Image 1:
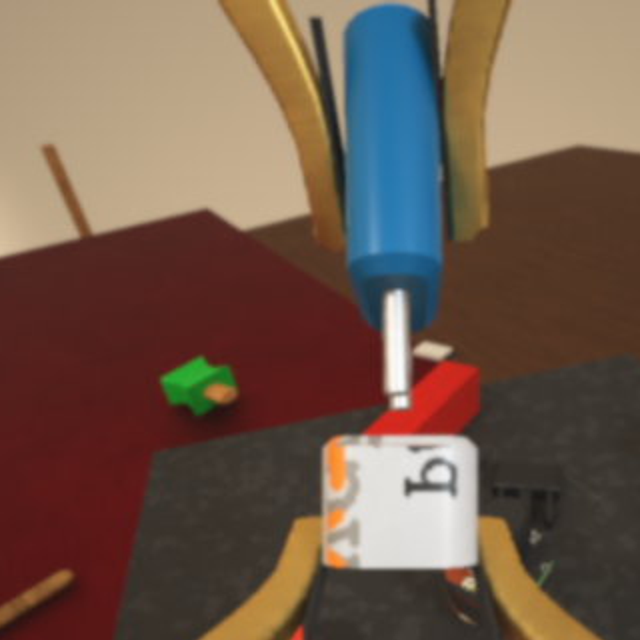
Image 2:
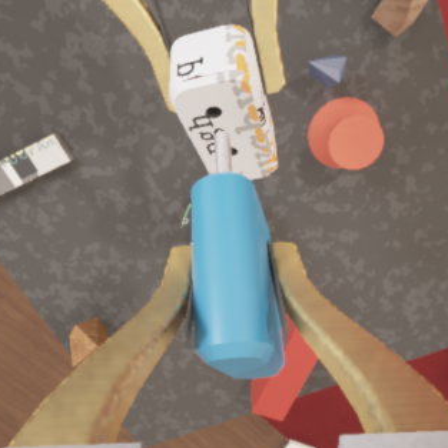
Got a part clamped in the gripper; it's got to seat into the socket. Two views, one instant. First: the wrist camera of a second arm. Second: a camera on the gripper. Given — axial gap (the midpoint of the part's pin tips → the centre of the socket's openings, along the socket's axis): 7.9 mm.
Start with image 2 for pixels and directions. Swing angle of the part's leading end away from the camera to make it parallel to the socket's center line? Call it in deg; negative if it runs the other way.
0

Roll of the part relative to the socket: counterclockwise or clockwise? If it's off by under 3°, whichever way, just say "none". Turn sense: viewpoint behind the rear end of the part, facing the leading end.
none

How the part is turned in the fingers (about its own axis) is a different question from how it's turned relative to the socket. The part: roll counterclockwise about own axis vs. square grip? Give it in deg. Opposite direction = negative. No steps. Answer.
12

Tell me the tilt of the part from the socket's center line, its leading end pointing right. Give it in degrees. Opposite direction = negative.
-1
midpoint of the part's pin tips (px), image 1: (399,403)
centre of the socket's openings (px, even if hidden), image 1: (407,445)
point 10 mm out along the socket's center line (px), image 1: (407,391)
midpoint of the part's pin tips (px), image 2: (229,155)
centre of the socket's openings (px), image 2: (222,133)
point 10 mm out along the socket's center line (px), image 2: (224,160)
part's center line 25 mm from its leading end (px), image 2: (235,230)
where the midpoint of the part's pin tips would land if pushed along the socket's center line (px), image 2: (228,134)
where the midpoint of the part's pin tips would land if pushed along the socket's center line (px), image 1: (399,445)
